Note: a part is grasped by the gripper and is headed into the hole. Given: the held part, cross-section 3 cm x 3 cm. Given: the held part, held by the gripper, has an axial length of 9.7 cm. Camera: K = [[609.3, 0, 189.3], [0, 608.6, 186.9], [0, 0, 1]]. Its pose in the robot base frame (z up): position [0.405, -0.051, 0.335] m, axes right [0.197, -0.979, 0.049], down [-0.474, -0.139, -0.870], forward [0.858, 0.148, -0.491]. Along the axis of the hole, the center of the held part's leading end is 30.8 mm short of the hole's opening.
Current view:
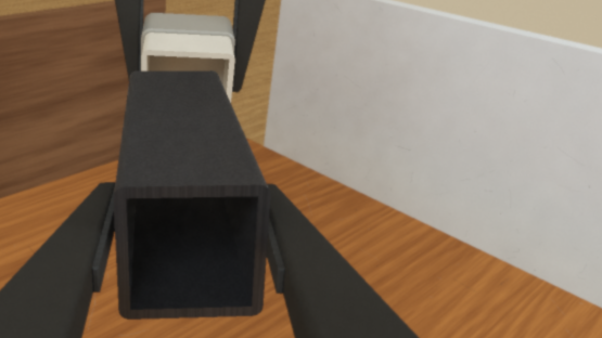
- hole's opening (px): (186, 95)
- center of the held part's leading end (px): (174, 114)
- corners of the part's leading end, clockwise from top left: (129, 71), (218, 70), (216, 154), (132, 155)
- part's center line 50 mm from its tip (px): (181, 167)
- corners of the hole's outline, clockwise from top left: (147, 55), (229, 59), (222, 132), (146, 129)
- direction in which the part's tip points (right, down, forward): [-0.06, -0.40, 0.92]
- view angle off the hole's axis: 23 degrees
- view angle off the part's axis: 17 degrees
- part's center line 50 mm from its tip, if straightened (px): (171, 191)
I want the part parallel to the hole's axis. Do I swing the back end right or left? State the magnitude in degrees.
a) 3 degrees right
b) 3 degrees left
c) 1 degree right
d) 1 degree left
b
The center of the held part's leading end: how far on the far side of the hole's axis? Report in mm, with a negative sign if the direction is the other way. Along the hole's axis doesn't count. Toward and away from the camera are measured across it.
-6
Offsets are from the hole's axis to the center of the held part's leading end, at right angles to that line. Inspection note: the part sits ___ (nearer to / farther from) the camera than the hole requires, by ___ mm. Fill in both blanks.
Nearer to, 6 mm
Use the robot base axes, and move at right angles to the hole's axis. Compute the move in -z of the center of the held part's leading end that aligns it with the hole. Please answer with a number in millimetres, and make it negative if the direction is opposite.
6
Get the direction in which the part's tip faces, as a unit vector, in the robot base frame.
[0.96, 0.25, -0.11]
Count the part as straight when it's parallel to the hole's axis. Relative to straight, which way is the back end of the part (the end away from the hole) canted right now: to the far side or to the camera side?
Camera side
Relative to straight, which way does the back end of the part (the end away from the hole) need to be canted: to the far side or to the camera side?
Far side
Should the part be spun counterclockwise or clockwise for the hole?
Clockwise
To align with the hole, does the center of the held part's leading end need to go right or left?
right
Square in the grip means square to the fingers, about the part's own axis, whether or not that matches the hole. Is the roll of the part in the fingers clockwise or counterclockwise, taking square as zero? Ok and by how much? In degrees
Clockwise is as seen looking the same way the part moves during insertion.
0 degrees
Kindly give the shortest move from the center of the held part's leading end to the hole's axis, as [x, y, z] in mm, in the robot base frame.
[1.2, -4.3, -6.1]
